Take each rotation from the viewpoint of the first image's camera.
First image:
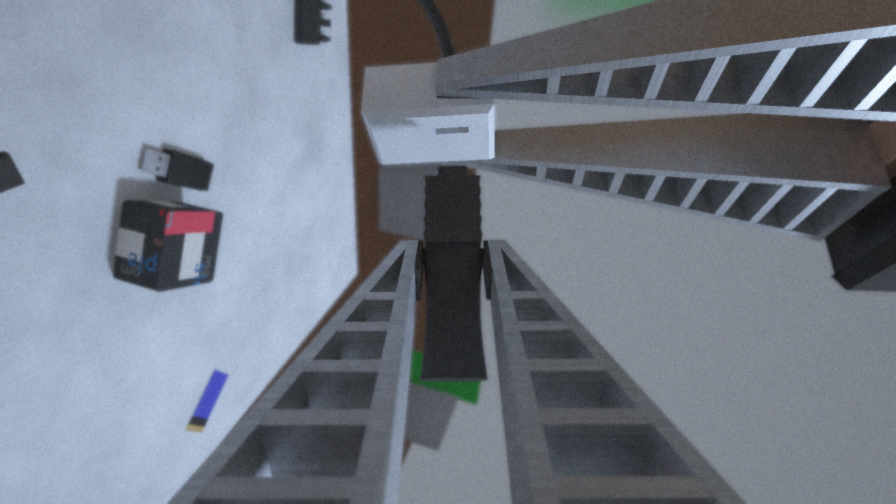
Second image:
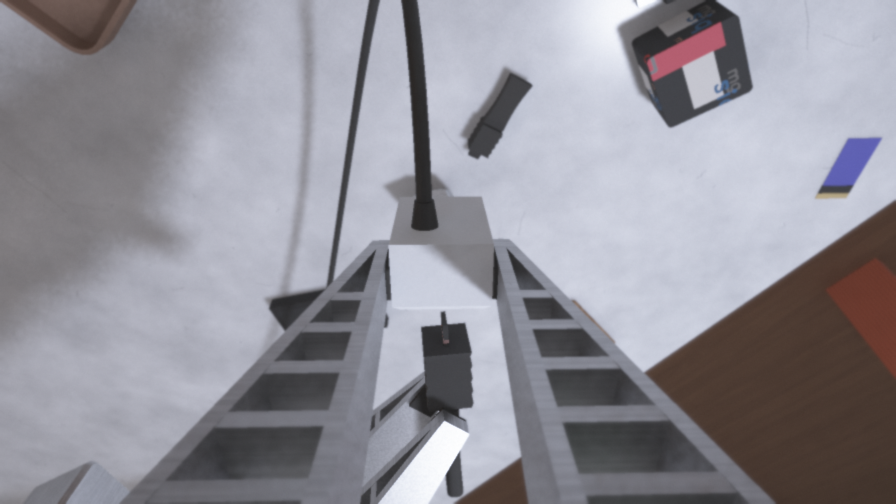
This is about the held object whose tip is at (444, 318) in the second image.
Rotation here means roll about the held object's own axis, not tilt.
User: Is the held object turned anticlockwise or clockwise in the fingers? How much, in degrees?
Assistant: 0 deg

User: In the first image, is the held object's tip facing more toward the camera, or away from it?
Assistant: away

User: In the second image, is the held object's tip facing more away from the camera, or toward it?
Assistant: toward
